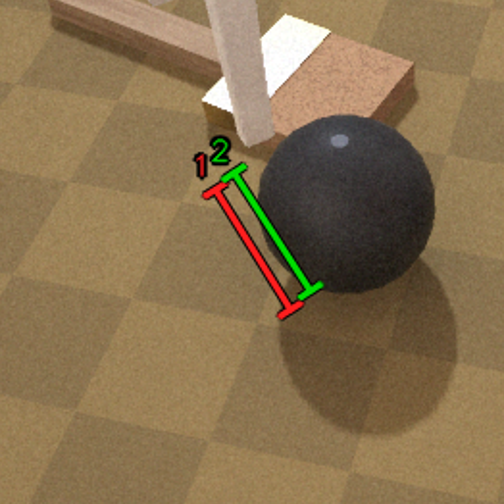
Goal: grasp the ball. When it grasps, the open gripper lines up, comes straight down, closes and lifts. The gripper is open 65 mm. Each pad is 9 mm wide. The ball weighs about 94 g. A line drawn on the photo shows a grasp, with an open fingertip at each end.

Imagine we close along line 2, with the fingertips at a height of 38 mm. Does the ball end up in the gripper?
No.
